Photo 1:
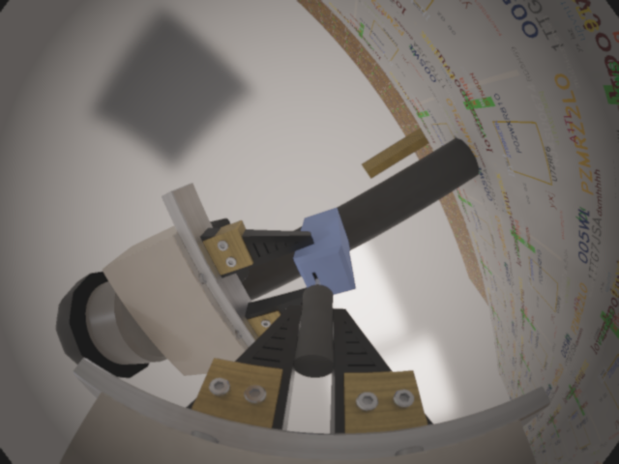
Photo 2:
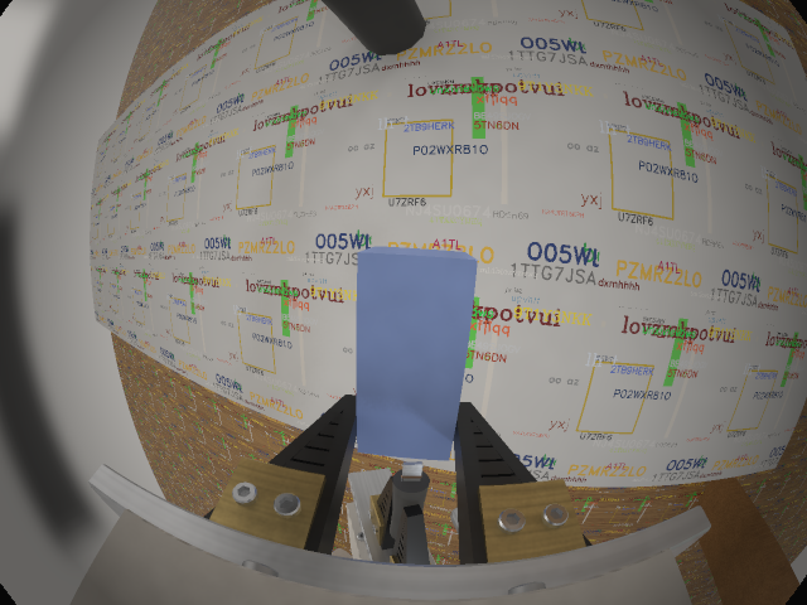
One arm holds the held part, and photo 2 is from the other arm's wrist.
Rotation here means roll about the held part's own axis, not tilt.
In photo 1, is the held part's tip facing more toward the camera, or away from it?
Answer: Away
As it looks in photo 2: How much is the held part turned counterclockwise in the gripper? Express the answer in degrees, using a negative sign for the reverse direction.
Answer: -14
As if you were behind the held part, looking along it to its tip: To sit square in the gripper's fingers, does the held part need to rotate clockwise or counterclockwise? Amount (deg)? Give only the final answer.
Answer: Clockwise, 14°
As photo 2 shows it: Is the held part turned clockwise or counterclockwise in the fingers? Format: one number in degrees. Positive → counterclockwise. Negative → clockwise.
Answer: -14
